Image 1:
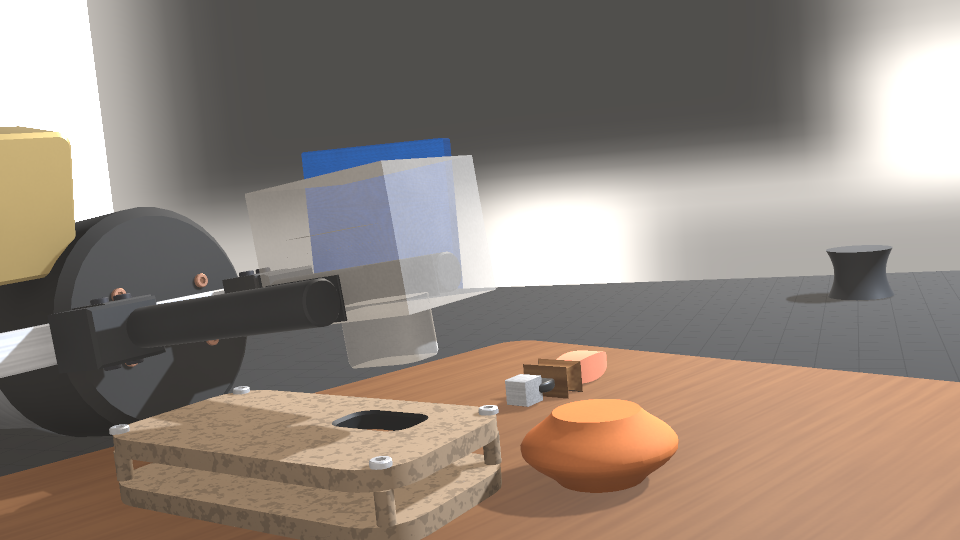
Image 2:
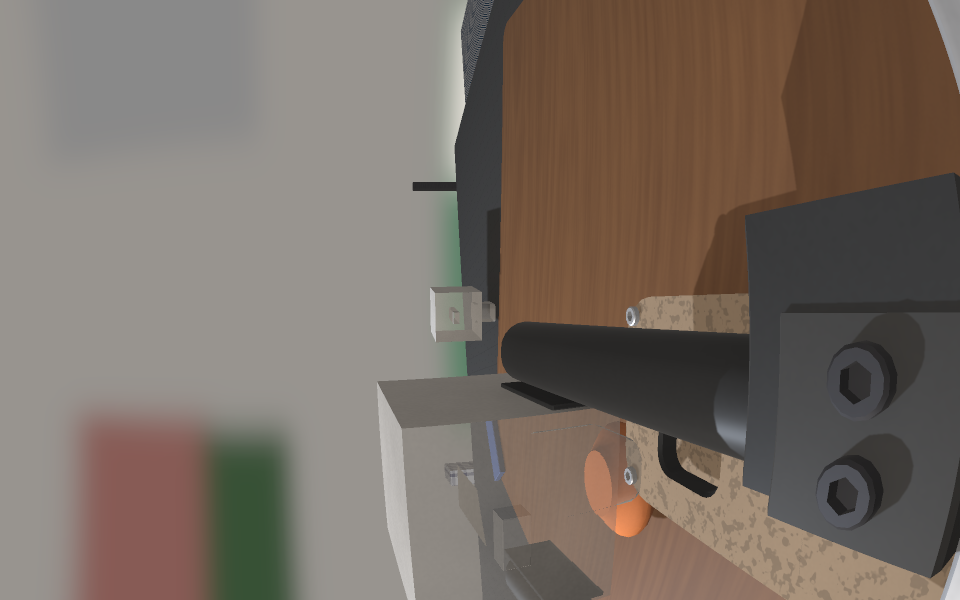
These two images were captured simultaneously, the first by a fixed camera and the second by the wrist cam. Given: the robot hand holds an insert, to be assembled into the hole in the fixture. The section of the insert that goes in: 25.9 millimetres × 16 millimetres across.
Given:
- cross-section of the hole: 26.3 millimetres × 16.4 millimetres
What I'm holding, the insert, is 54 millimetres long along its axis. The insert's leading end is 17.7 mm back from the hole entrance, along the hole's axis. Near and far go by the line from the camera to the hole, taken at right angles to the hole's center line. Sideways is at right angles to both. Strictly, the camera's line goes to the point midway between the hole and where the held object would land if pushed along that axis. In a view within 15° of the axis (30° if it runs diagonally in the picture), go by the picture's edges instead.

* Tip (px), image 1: (394, 360)
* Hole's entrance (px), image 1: (379, 420)
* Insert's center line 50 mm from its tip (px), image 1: (362, 188)
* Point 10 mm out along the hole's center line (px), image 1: (376, 386)
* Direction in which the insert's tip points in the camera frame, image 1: [0.18, 0.98, 0.05]
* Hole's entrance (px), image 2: (686, 453)
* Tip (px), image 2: (613, 460)
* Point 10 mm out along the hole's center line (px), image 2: (653, 459)
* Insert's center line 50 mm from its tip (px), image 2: (411, 490)
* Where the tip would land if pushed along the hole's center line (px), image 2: (672, 450)
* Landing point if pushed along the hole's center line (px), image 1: (400, 420)
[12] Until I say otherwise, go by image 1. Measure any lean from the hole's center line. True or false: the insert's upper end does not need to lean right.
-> false
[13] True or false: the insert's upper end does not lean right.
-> true
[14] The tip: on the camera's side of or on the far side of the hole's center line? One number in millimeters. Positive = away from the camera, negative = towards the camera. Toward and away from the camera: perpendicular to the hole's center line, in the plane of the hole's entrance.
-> -4
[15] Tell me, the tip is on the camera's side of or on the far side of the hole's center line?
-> Camera's side
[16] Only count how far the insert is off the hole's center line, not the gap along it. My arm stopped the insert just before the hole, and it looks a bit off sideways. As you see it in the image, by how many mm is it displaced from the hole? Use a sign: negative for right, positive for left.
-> -6 mm
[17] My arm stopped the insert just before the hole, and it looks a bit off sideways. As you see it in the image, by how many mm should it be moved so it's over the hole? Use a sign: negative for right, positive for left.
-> +6 mm
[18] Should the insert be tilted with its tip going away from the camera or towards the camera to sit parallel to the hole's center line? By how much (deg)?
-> Away, 3.9 degrees
